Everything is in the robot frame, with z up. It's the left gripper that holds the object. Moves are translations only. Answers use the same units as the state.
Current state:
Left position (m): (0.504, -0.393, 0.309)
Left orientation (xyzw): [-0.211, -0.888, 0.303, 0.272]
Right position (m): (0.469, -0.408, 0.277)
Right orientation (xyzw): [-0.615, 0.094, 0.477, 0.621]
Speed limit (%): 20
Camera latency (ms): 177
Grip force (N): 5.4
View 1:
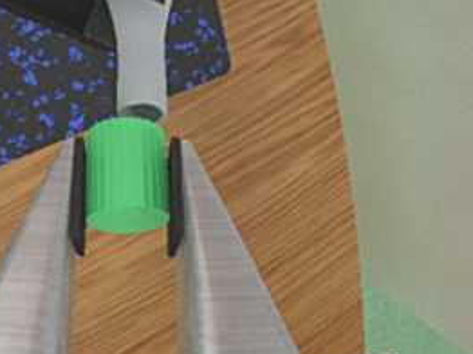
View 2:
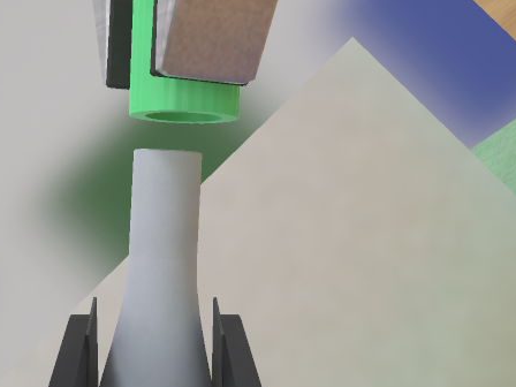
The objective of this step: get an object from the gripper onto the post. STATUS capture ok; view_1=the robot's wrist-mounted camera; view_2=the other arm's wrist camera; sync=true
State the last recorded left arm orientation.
[-0.211, -0.888, 0.303, 0.272]
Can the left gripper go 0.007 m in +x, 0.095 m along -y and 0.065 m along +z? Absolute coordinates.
(0.511, -0.488, 0.374)
